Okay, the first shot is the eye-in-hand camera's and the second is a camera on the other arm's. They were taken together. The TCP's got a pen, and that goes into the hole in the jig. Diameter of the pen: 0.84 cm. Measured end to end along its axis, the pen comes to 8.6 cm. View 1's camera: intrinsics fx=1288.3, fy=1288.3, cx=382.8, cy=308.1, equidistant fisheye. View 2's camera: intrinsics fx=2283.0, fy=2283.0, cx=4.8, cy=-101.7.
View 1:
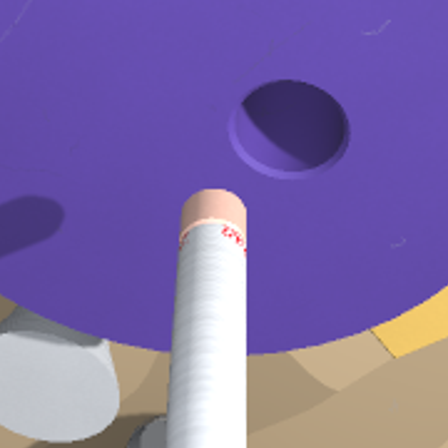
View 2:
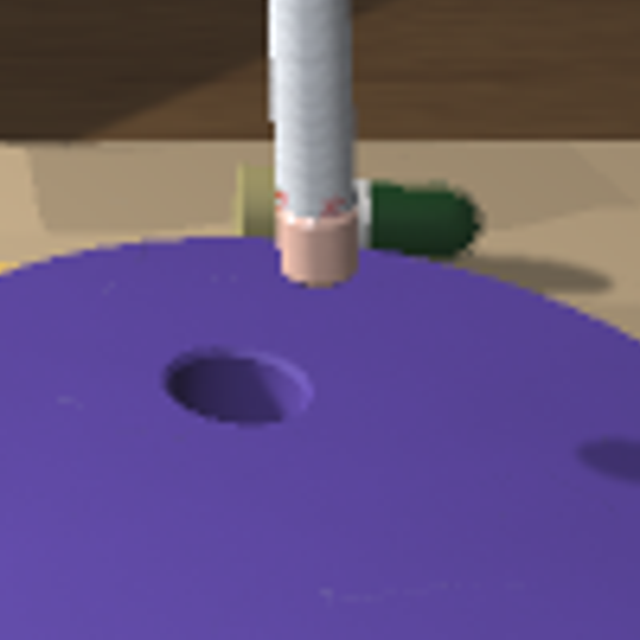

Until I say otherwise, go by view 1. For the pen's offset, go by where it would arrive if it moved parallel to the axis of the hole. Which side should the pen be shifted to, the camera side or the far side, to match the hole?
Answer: The camera side, 3 mm.

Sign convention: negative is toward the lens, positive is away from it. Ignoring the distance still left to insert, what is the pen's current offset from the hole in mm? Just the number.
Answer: 3

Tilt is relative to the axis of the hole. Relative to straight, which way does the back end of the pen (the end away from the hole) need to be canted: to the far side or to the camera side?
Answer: Far side

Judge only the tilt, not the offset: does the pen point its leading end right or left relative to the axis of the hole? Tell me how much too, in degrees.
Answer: left, 5°

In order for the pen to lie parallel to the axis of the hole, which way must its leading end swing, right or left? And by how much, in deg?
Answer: right, 5°
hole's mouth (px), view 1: (288, 131)
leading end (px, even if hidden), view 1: (214, 211)
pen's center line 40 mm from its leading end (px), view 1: (206, 427)
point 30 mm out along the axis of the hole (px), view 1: (267, 275)
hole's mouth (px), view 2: (237, 384)
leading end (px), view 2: (320, 274)
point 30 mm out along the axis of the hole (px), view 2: (260, 139)
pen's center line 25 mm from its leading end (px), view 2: (311, 59)
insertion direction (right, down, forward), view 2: [-0.05, 0.95, 0.31]
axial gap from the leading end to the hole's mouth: 16 mm
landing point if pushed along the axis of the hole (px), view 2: (306, 407)
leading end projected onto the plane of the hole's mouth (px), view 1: (229, 137)

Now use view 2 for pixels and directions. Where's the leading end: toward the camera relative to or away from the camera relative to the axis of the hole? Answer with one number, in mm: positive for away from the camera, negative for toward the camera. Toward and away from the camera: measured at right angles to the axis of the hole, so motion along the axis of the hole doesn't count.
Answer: -3

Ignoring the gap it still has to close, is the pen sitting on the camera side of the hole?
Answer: Yes
